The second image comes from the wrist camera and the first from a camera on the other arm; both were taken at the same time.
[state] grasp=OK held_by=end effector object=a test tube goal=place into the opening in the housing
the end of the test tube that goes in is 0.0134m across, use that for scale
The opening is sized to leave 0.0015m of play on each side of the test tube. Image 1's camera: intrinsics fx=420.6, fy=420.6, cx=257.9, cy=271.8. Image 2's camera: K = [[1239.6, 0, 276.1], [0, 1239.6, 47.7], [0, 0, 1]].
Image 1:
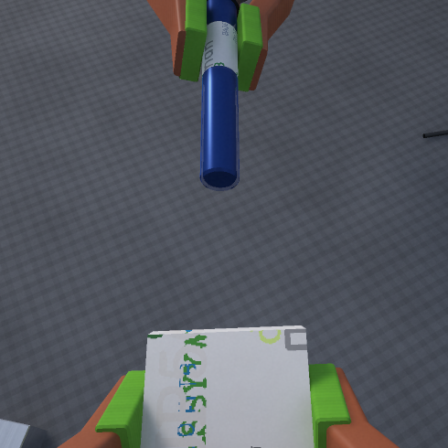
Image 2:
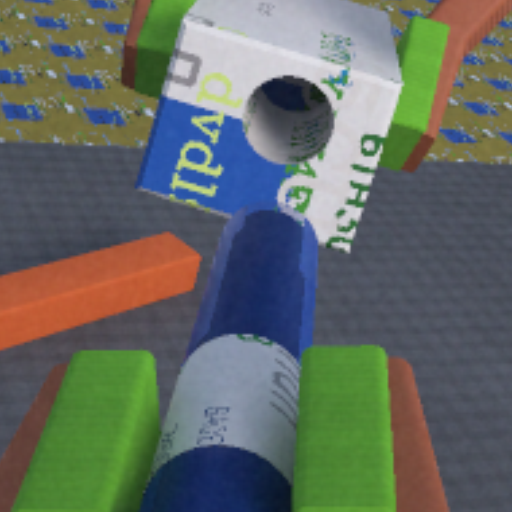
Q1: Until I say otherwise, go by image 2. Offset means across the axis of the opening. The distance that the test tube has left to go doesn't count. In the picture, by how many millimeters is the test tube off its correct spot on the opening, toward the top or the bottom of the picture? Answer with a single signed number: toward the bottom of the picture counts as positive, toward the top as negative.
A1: +3.8 mm
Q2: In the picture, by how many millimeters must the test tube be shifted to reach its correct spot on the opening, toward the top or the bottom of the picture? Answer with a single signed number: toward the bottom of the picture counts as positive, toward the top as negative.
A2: -3.8 mm
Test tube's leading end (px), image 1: [219, 181]
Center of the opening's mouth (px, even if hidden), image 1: [221, 337]
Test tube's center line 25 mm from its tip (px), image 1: [220, 121]
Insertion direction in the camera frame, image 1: [0.03, 0.94, -0.35]
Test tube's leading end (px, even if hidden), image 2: [269, 245]
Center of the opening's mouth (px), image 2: [288, 120]
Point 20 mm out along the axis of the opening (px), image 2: [282, 151]
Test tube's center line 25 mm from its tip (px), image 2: [255, 320]
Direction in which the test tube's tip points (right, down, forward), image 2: [0.06, -0.19, 0.98]
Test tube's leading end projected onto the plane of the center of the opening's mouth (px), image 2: [287, 141]
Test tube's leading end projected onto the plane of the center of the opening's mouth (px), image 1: [219, 340]
